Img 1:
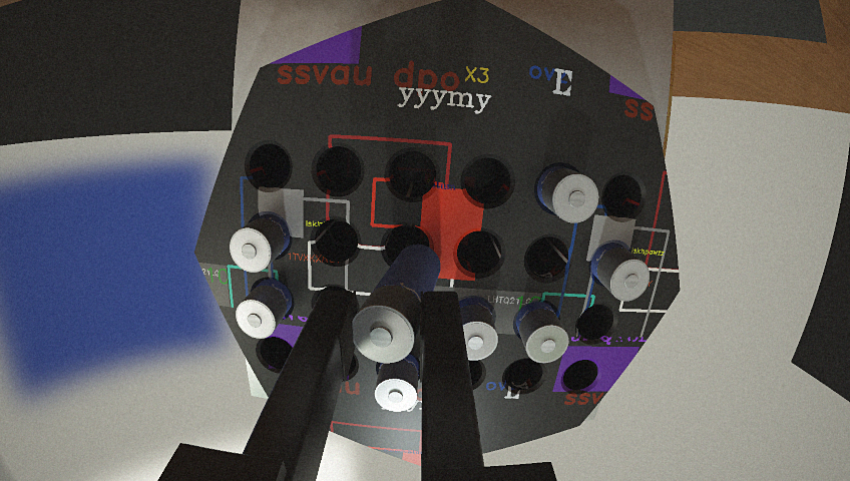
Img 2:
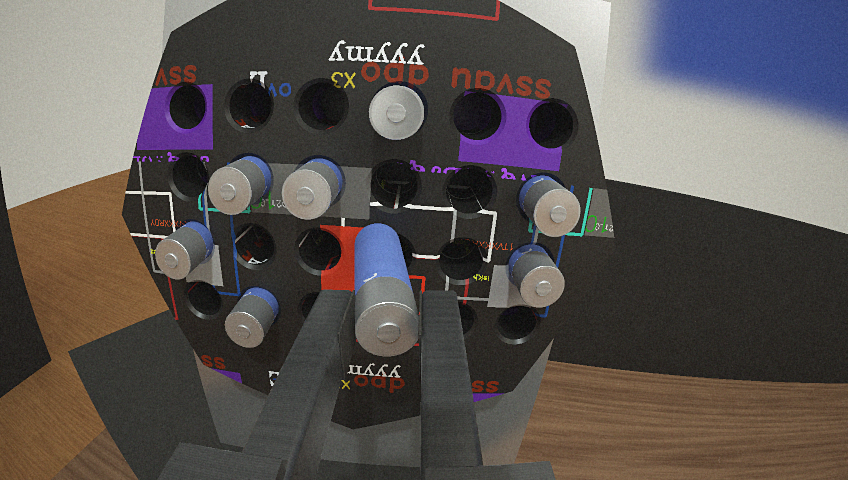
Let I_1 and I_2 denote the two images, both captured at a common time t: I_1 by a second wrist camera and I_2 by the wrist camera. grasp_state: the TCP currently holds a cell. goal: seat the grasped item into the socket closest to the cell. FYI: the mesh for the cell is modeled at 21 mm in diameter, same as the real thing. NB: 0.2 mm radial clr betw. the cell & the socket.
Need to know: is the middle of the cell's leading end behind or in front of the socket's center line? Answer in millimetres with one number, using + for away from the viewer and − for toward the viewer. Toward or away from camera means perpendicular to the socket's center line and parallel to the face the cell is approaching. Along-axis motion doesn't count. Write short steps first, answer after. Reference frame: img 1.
Img 1: leading end at [418, 265], socket at [407, 247]
Img 2: leading end at [377, 244], socket at [389, 257]
Let g be the gap along the axis, d the offset away from img 1's camera, and s the offset to the right in img 1
s ≈ 6.5 mm
In img 1 it looks 7.1 mm out along the axis: 0.31 g + 0.95 d - 0.05 s = 7.1
In img 2 it looks -5.0 mm out along the axis: 0.4 g - 0.92 d + 0.03 s = -5.0
Solving: g = 2.8 mm, d = 6.9 mm
Final answer: 6.9

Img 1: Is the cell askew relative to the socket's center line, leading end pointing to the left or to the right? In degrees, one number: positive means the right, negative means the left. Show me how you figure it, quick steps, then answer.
Leading end at [418, 265]
50 mm back along its center line: [395, 309]
If it were straight, that would be at [414, 313]
The difference has a component of 19.2 px to the left
At about 2.81 px/mm, that's 19.2 / 2.81 = 6.8 mm
Its back end leans asin(6.8 / 50) = 8° that way, so its leading end points to the right
Final answer: 8

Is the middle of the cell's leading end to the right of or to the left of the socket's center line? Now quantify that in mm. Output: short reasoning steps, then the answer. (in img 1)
Leading end at [418, 265], socket at [407, 247]
Gap along the axis ≈ 3.0 mm
Pushed straight in, it lands at [418, 263]
Its miss has a component of 13.7 px to the right
Scale that way ≈ 2.11 px/mm
Offset = 13.7 / 2.11 = 6.5 mm
Final answer: right, 6.5 mm
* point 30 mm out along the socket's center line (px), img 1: [402, 270]
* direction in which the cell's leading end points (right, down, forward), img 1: [0.15, -0.26, 0.95]
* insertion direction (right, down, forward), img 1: [0.02, -0.29, 0.96]
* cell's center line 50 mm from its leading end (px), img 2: [384, 299]
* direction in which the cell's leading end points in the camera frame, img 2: [-0.15, -0.38, 0.91]
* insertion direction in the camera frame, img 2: [-0.02, -0.36, 0.93]
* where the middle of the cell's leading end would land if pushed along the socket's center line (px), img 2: [377, 242]

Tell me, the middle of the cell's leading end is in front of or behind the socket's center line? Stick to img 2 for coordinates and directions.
in front
